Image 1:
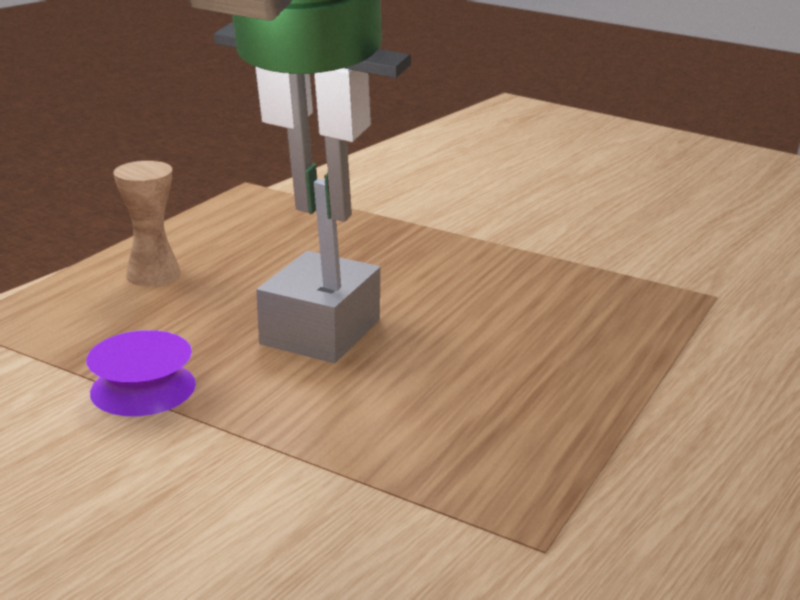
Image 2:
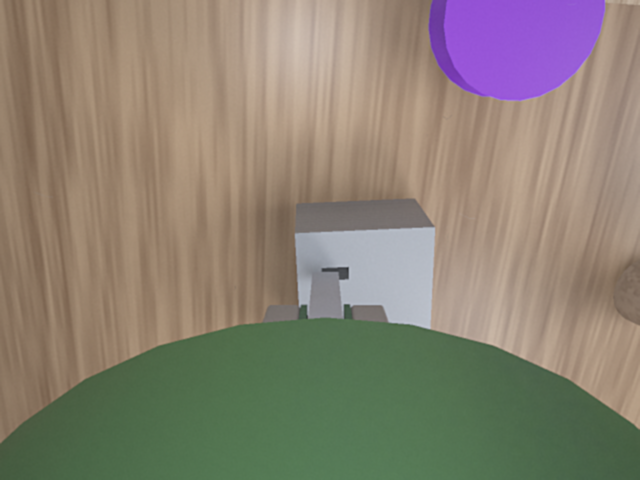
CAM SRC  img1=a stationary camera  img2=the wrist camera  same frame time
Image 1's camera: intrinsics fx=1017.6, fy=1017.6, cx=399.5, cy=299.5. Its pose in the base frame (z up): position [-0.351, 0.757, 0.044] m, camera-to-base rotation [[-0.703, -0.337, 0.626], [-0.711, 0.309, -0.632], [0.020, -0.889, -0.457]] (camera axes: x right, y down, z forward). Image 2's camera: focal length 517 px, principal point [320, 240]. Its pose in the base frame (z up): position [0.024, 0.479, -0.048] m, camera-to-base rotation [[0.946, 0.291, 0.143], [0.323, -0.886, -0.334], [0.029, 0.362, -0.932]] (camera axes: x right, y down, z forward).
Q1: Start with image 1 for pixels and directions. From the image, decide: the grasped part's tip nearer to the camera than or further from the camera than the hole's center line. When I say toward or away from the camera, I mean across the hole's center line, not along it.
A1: Nearer
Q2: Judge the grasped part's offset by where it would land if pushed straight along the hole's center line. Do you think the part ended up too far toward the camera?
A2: Yes
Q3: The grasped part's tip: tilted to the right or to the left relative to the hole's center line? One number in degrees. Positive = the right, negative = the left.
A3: 3.3
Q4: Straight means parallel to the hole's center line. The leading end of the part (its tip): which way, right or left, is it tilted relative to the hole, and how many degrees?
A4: Right, 3.3°
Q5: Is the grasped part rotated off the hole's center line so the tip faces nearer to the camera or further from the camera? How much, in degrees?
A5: 10.0° further
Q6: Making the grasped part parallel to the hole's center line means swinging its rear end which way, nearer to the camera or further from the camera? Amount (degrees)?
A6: 10.0° further
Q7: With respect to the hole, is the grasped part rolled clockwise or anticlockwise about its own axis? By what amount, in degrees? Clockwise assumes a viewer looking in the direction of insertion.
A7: 1.9° clockwise
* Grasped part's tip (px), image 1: [332, 287]
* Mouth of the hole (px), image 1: [326, 290]
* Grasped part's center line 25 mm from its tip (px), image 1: [329, 252]
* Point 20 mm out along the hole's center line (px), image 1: [325, 259]
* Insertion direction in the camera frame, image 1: [-0.02, 0.89, 0.46]
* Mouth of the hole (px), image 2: [335, 273]
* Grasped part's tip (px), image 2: [325, 278]
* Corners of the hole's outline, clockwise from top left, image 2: [321, 267], [348, 266], [349, 279], [321, 280]
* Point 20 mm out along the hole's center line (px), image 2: [338, 297]
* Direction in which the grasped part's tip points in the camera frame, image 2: [0.01, -0.19, 0.98]
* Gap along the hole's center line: 2.9 mm
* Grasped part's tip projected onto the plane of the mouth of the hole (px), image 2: [325, 274]
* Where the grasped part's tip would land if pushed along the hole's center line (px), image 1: [332, 291]
